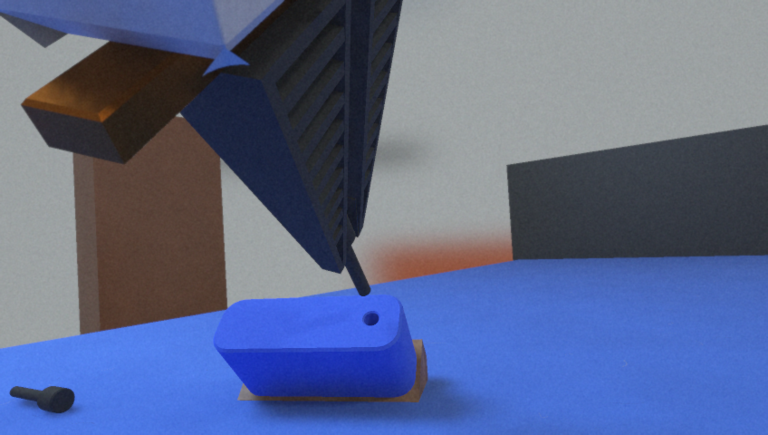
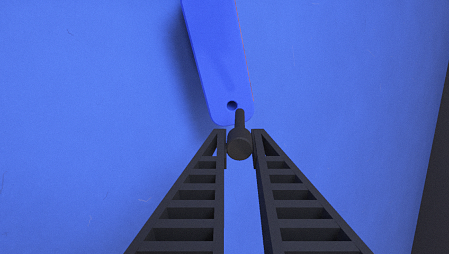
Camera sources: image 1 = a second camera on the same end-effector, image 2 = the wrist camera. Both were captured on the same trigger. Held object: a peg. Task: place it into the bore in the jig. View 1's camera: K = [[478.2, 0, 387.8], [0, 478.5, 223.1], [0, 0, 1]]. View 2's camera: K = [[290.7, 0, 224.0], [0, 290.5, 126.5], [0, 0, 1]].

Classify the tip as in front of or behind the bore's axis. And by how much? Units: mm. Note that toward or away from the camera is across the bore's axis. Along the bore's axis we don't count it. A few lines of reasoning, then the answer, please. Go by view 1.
View 1: tip at [364, 290], bore at [371, 318]
View 2: tip at [239, 112], bore at [231, 106]
Let g be the gap along the axis, d the offset away from view 1's camera, and s the offset to the right in view 1
s ≈ 1.0 mm
In view 1 it looks 9.2 mm out along the axis: 0.61 g + 0.79 d = 9.2
In view 2 it looks 3.3 mm out along the axis: 0.36 g - 0.46 d + 0.82 s = 3.3
Solving: g = 11.0 mm, d = 3.2 mm
Final answer: behind, 3.2 mm

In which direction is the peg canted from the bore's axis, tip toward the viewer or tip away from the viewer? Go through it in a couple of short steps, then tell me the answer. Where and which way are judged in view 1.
Tip at [364, 290]
10 mm back along its center line: [356, 272]
If it were straight, that would be at [357, 271]
The difference has a component of 1.0 px toward the viewer
At about 2.32 px/mm, that's 1.0 / 2.32 = 0.4 mm
Its tail end leans asin(0.4 / 10) = 2° that way, so its tip points away from the viewer
Final answer: away

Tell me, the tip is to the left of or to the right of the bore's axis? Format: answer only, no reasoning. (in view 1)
right

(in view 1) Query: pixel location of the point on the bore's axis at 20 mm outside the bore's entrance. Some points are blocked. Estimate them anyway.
[357, 281]

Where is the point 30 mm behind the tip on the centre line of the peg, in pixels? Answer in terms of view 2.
[239, 142]

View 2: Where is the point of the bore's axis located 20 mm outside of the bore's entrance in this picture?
[233, 122]

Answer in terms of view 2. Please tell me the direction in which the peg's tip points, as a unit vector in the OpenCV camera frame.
[0.05, -0.40, 0.92]

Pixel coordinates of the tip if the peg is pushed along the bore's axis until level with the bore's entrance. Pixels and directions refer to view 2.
[238, 104]

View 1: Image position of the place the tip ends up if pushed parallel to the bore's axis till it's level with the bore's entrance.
[371, 310]
